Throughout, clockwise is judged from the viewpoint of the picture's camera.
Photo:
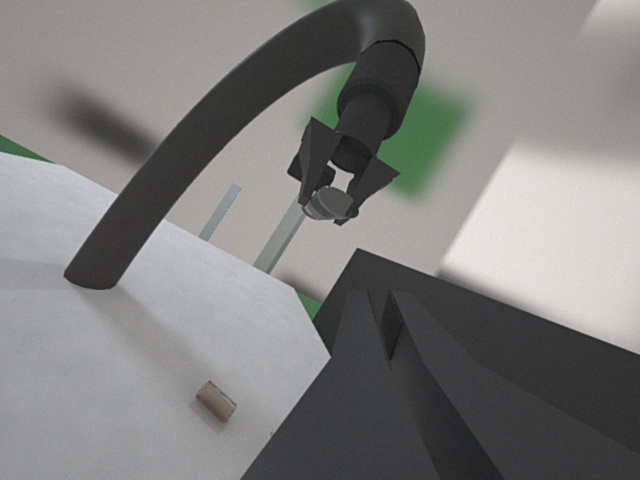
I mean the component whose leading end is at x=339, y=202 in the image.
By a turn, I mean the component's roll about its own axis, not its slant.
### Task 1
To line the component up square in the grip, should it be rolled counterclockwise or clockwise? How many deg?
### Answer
Counterclockwise, 4°
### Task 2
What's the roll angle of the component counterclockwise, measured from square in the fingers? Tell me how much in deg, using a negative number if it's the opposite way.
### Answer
-4
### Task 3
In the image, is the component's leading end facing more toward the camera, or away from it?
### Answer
Toward
